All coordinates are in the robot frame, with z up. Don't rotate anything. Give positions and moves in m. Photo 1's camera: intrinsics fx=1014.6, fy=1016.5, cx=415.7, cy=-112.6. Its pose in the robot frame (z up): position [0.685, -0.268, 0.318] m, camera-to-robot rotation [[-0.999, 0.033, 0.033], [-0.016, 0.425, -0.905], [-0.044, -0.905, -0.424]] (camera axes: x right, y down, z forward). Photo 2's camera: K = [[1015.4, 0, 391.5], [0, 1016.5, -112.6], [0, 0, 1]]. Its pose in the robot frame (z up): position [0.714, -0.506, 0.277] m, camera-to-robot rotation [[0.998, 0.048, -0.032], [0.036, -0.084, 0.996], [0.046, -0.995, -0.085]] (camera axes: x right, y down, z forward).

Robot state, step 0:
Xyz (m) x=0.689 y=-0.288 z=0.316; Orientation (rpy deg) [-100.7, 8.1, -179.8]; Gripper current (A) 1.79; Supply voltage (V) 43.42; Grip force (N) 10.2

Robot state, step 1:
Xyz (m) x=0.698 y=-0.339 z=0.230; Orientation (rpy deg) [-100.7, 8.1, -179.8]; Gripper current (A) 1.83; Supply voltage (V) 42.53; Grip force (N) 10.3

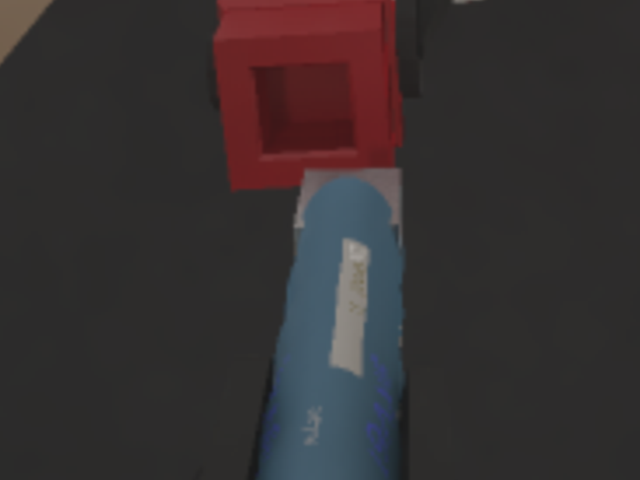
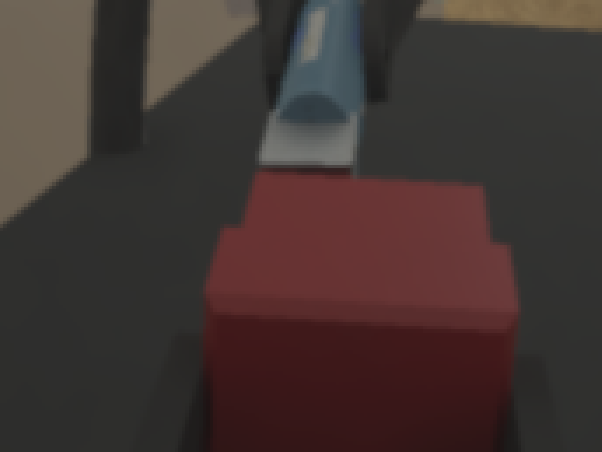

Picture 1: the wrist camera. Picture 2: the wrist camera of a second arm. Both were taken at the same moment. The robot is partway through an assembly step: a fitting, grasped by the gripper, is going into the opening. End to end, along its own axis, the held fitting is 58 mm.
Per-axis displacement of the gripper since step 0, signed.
x=0.009 y=-0.051 z=-0.086
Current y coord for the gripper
-0.339 m
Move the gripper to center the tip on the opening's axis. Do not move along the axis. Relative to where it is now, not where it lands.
x=0.009 y=-0.001 z=0.004
